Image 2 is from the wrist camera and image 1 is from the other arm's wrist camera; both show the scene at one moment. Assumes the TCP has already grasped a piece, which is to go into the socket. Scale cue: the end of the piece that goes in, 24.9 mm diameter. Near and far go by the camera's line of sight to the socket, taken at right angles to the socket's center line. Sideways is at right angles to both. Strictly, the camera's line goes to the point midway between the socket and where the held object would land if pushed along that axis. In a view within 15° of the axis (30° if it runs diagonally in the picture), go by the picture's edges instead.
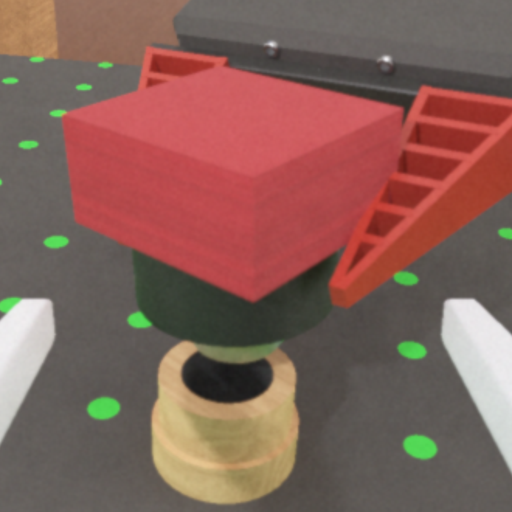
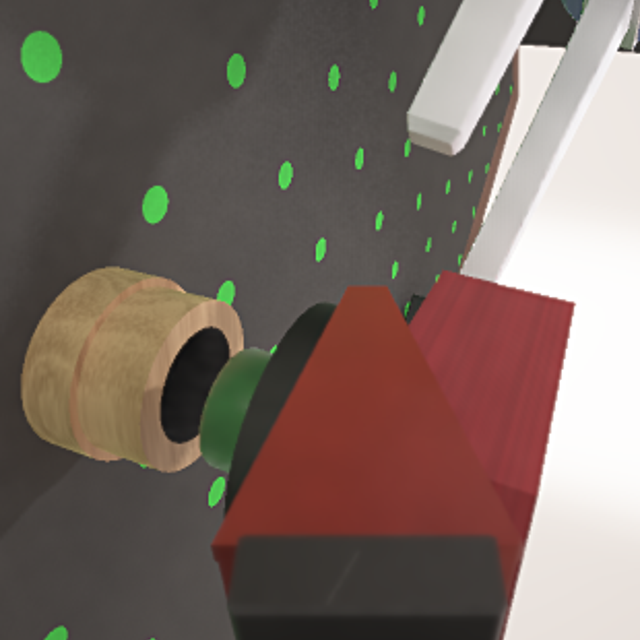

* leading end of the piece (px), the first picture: (237,336)
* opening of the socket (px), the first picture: (227,372)
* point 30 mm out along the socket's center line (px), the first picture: (231,279)
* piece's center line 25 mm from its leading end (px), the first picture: (235,254)
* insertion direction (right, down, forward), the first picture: [-0.05, 0.85, 0.53]
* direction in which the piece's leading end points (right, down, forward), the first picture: [0.01, 0.87, 0.50]
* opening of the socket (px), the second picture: (197,384)
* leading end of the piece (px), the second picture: (231,404)
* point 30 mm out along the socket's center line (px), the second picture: (322,420)
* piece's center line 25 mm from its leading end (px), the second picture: (341,442)
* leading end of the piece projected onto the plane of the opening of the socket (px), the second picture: (189,391)
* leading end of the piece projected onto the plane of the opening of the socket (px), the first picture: (235,368)
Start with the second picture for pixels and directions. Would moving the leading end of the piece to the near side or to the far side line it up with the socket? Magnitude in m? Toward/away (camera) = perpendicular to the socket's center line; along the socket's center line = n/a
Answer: far side, 0.0024 m
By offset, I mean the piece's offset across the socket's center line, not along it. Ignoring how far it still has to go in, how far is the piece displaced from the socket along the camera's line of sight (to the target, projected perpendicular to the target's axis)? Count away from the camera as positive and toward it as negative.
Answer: -2.4 mm
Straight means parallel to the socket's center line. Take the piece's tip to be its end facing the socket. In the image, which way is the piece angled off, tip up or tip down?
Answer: Tip up
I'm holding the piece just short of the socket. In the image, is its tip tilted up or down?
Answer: Up
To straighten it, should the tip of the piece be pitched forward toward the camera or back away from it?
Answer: The tip should be pitched back away from the camera.
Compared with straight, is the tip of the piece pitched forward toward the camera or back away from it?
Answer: The tip is pitched forward toward the camera.
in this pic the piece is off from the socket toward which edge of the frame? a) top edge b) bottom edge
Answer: b
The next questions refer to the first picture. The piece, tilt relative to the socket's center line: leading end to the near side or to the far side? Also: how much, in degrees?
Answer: near side, 1.7°
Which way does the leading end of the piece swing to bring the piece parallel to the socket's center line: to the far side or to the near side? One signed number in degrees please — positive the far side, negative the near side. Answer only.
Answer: 1.7
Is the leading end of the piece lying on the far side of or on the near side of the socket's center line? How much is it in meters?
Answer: far side, 0.0022 m
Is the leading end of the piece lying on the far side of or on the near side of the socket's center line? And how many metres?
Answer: far side, 0.0022 m
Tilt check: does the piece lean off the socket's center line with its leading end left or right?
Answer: right
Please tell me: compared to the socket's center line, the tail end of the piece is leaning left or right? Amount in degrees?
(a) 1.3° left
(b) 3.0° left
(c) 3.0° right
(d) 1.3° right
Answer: b
